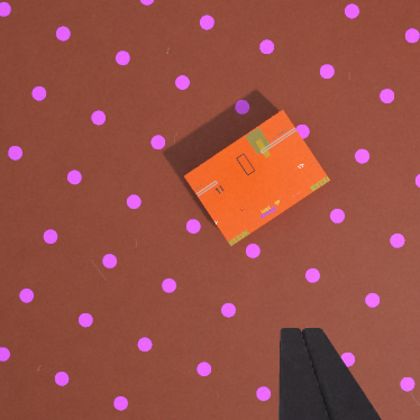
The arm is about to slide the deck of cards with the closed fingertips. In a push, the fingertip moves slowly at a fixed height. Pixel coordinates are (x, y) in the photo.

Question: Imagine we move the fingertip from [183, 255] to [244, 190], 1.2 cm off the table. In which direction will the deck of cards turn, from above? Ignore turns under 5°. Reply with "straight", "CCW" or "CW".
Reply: straight
